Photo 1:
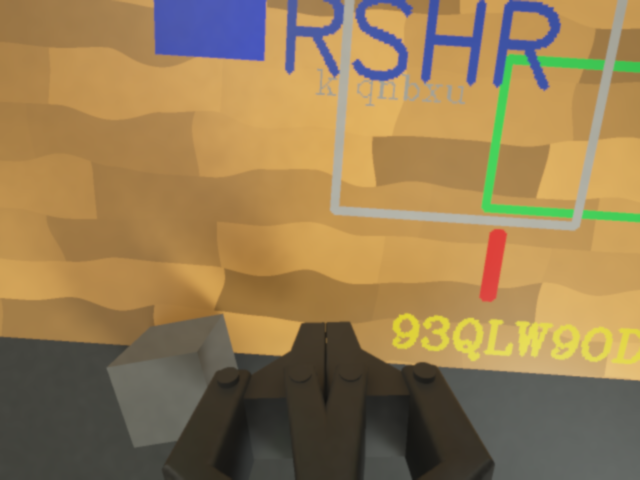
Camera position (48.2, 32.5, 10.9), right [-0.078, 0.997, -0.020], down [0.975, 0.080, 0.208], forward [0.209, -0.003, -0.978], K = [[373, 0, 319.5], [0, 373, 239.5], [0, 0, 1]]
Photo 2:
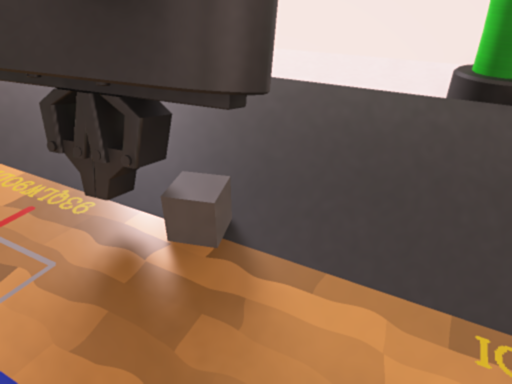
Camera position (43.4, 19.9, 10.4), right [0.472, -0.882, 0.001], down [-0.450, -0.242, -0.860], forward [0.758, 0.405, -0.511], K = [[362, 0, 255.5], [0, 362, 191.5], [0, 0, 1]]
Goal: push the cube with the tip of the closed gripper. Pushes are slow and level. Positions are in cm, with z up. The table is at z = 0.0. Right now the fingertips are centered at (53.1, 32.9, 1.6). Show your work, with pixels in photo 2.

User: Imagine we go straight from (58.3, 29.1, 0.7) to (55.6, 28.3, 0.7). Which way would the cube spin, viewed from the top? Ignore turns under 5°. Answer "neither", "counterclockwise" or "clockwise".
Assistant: Center of mass: (199, 208)
Path: (235, 181) to (219, 209)
Looking along the push, its line passes 0.7 cm left of the center of mass.
Pushing on the left turns it clockwise.
Answer: clockwise
